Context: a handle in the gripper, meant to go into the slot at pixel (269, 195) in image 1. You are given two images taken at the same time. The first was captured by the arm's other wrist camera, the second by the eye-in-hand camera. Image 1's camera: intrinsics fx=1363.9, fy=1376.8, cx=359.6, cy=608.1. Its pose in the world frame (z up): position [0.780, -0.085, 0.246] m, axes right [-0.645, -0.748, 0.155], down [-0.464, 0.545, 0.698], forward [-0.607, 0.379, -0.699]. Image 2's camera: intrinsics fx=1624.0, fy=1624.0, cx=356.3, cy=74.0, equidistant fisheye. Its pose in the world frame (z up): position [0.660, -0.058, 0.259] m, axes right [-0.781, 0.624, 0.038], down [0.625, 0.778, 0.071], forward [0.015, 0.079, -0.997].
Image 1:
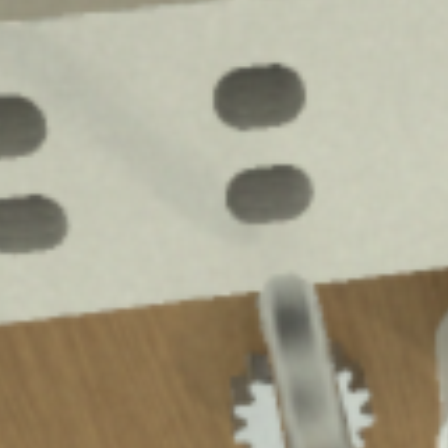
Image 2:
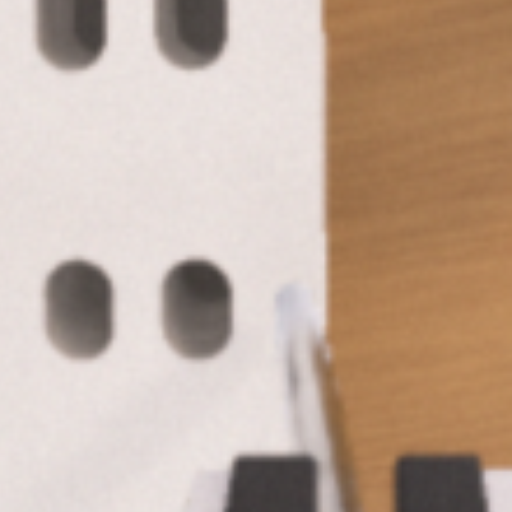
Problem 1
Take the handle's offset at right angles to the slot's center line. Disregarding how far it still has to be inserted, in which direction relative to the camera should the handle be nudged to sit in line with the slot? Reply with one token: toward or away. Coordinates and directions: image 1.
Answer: toward
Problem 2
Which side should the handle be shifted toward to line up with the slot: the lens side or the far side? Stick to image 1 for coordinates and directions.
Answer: the lens side
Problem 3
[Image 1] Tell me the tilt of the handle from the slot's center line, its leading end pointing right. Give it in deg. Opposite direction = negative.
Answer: 0
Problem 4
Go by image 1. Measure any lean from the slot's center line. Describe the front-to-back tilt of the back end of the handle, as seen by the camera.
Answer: Leaning away from the camera
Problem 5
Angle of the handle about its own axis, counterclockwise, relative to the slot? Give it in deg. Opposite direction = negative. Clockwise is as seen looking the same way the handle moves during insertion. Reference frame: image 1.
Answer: 0
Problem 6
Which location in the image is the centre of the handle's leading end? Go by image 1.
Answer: (283, 282)
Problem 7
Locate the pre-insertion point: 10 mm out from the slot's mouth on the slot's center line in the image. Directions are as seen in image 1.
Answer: (277, 230)
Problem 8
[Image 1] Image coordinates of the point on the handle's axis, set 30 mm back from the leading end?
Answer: (311, 409)
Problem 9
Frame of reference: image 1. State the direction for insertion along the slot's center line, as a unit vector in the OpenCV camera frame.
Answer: [-0.15, -0.70, 0.70]
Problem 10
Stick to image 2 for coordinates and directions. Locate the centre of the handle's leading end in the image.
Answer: (293, 312)
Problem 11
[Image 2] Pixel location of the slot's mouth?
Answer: (196, 309)
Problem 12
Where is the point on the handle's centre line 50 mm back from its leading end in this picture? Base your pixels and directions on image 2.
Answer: (316, 429)
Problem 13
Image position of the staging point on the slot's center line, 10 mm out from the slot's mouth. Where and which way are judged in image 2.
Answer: (191, 328)
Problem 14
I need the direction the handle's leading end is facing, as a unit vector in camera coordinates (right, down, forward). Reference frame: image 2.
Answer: [-0.08, -0.07, 0.99]
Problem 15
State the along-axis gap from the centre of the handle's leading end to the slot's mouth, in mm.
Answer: 4 mm
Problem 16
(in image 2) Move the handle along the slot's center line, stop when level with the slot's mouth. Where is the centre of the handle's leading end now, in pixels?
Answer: (293, 304)
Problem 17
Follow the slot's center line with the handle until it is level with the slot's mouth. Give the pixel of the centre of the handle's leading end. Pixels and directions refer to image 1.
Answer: (280, 266)
